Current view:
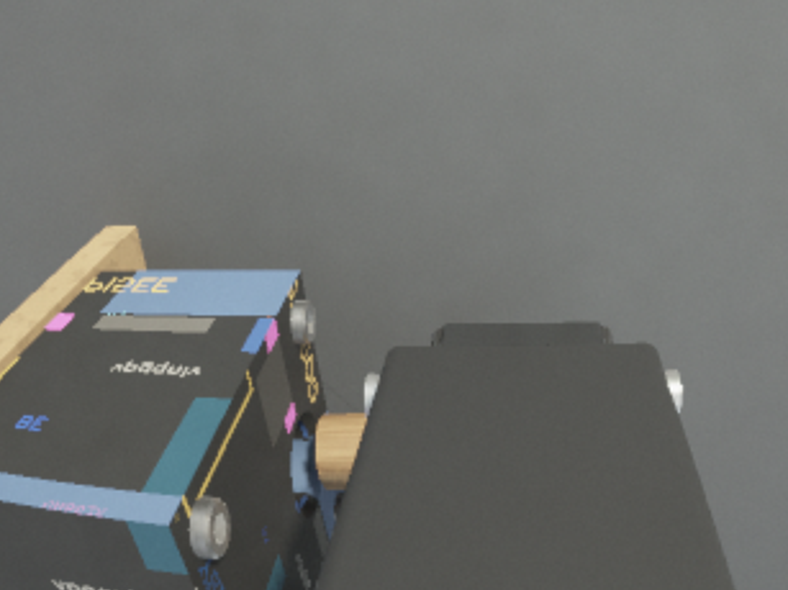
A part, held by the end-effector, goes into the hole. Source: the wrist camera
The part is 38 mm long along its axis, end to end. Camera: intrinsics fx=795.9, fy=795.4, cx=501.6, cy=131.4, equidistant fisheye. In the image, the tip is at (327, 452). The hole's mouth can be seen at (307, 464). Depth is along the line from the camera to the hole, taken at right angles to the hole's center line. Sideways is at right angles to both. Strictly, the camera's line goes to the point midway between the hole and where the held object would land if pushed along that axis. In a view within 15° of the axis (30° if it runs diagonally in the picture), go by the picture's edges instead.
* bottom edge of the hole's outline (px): (308, 508)
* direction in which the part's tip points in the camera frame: [-0.99, 0.11, 0.05]
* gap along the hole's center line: 1.9 mm
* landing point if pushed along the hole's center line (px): (315, 451)

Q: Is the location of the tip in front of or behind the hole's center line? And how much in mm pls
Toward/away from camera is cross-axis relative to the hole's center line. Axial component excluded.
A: behind, 3.8 mm

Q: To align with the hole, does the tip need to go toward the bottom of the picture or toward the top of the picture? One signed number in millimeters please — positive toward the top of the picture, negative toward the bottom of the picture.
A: -1.9

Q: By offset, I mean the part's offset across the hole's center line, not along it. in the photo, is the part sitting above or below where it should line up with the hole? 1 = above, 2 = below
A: 1
